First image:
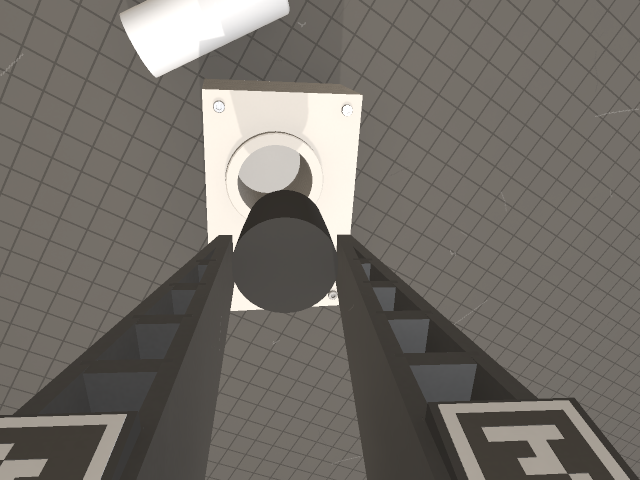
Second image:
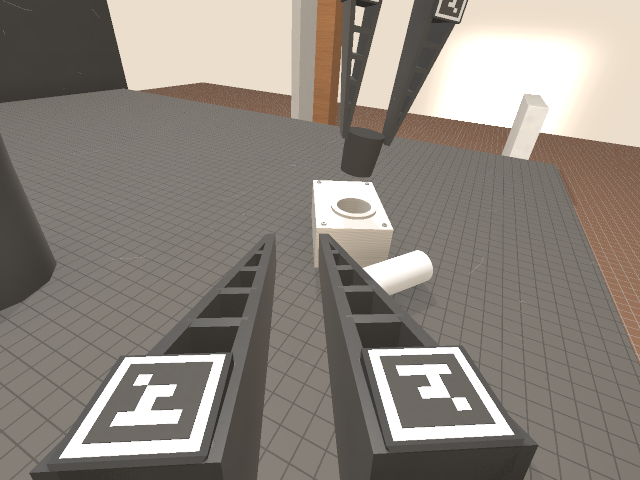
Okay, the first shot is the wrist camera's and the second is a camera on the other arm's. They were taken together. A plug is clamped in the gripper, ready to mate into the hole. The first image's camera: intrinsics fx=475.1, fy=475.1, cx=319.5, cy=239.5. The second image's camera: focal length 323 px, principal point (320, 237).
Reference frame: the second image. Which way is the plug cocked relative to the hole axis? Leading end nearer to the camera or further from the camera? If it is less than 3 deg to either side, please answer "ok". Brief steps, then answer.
If it were straight, the plug would be seen about 70° from end-on
It's seen about 71° from end-on
Its rear end leans 71 - 70 = 1° further from the camera, so its leading end points nearer to the camera
Answer: ok
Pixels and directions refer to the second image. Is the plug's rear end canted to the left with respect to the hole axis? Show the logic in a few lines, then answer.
Leading end at (356, 171)
20 mm back along its center line: (362, 145)
If it were straight, that would be at (359, 145)
The difference has a component of 3.4 px to the right
At about 1.35 px/mm, that's 3.4 / 1.35 = 2.5 mm
Its rear end leans asin(2.5 / 20) = 7° that way, so its leading end points to the left
Answer: No
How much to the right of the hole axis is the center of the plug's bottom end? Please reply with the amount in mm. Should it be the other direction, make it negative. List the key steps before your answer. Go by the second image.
Leading end at (356, 171), hole at (353, 205)
Gap along the axis ≈ 26.3 mm
Pushed straight in, it lands at (352, 201)
Its miss has a component of 2.0 px to the left
Scale that way ≈ 1.24 px/mm
Offset = 2.0 / 1.24 = 1.6 mm
Answer: -1.6
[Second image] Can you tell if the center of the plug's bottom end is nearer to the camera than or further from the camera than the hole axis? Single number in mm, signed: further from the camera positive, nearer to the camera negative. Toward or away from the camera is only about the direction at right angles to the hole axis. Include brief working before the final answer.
The second image: leading end at (356, 171), hole at (353, 205)
The first image: leading end at (285, 226), hole at (275, 182)
Let g be the gap along the axis, d the offset away from the second image's camera, and s the offset to the right in the second image
s ≈ -1.6 mm
In the second image it looks 26.5 mm out along the axis: 0.9 g + 0.44 d = 26.5
In the first image it looks 14.3 mm out along the axis: 0.31 g + 0.81 d - 0.5 s = 14.3
Solving: g = 26.2 mm, d = 6.6 mm
Answer: 6.6
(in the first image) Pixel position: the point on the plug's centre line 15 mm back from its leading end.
(285, 245)
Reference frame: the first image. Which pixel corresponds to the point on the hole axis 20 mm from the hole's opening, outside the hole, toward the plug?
(282, 200)
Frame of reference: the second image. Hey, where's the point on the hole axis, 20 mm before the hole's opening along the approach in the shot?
(356, 182)
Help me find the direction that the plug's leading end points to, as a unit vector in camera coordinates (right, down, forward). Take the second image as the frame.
[-0.18, 0.83, 0.53]
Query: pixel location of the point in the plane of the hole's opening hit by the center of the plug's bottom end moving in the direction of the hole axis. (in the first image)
(276, 199)
